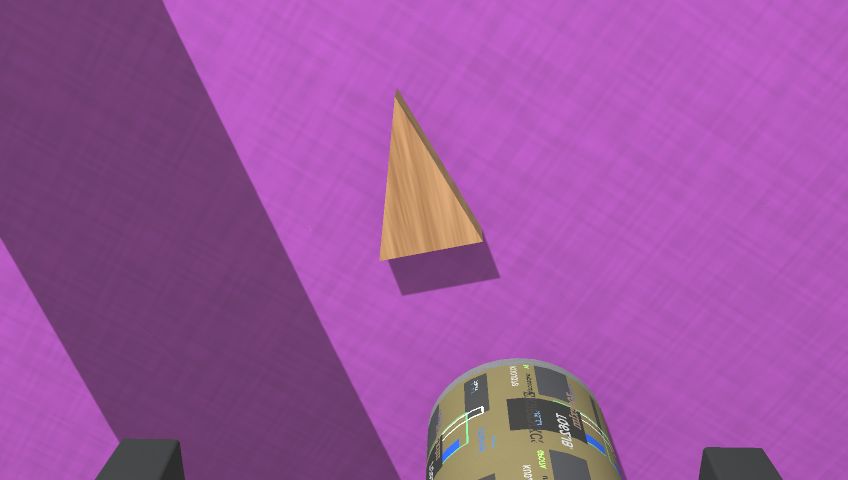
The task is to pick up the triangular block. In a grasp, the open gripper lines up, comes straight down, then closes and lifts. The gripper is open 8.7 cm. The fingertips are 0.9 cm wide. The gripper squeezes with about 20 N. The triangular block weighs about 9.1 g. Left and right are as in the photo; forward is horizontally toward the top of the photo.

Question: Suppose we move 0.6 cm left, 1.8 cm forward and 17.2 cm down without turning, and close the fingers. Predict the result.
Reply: It's held firmly, and lifts cleanly.
